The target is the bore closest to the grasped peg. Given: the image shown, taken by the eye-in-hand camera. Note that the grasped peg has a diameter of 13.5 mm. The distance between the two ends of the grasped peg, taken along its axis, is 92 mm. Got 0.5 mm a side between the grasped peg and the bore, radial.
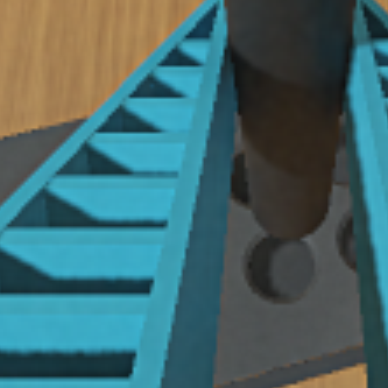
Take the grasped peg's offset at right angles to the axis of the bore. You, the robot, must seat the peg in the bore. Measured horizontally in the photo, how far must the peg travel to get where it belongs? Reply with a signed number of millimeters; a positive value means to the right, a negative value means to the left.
-1.7 mm

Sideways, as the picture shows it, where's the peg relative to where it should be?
Too far right

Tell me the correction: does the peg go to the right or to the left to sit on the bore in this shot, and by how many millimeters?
To the left, 1.7 millimeters
